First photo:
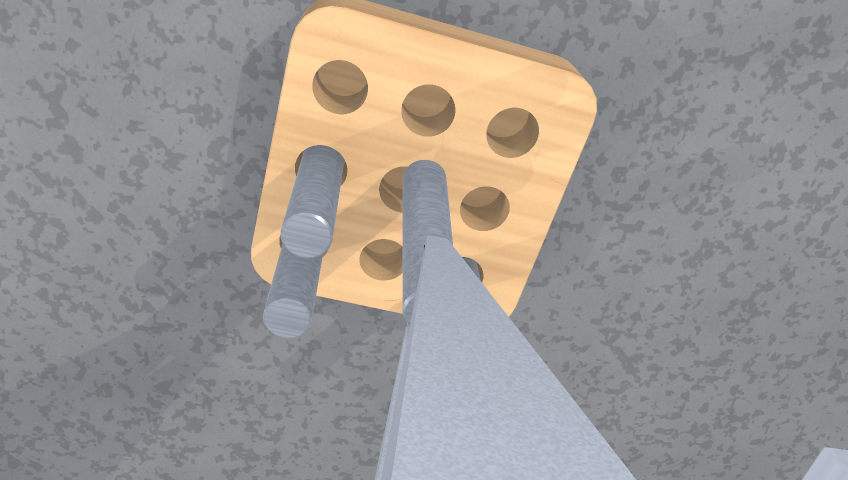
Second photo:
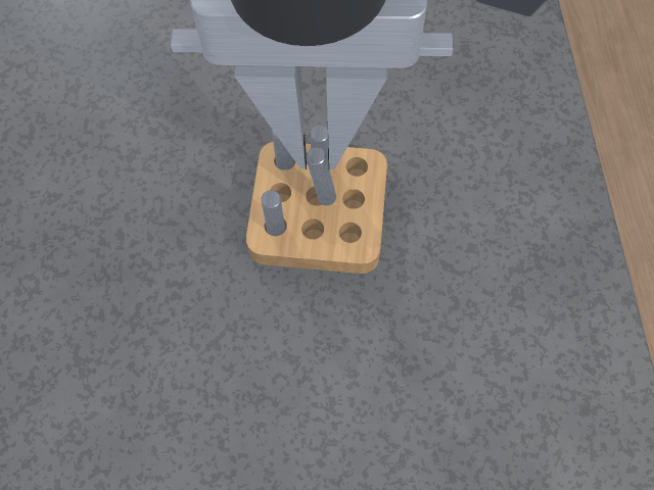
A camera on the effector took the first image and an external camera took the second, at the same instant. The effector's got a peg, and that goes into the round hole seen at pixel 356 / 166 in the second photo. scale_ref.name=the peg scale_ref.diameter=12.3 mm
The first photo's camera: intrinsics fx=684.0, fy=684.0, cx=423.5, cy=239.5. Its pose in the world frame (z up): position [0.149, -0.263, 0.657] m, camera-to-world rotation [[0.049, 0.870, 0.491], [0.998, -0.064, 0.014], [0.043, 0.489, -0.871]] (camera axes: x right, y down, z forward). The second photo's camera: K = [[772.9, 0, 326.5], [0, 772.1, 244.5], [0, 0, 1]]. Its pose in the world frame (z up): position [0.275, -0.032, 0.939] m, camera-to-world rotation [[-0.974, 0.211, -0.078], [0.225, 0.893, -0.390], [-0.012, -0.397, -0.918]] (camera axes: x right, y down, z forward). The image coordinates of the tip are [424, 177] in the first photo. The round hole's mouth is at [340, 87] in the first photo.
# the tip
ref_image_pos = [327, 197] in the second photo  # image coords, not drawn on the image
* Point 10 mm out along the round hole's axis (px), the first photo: [337, 99]
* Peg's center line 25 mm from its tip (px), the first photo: [426, 228]
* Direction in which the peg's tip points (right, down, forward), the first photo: [-0.02, -0.58, 0.81]
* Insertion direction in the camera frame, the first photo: [-0.04, -0.49, 0.87]
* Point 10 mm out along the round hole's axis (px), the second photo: [357, 159]
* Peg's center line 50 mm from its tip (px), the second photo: [317, 160]
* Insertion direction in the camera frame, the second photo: [0.01, 0.40, 0.92]
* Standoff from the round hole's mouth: 5.6 mm
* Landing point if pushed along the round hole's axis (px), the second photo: [327, 201]
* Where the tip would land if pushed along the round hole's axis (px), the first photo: [423, 169]

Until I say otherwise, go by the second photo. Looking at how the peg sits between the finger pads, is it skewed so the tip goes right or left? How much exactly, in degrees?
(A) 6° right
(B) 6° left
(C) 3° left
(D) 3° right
A

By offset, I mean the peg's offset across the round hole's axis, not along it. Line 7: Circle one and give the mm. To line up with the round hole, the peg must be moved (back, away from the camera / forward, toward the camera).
Back, away from the camera, 26.8 mm

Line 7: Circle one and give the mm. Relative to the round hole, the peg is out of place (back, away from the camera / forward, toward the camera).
Forward, toward the camera, 26.8 mm

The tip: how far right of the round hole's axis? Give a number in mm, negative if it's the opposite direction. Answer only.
-19.6

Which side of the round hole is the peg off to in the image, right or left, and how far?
Left, 19.6 mm

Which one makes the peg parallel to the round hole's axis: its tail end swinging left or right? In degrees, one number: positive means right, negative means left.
6

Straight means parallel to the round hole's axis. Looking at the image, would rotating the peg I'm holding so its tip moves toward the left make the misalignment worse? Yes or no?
No
